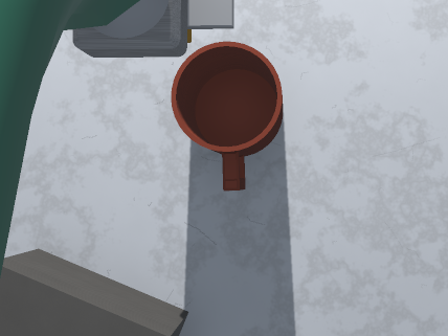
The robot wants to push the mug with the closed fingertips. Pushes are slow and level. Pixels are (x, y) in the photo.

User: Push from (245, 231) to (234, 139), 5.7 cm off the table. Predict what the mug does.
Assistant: It slides along with almost no turn.
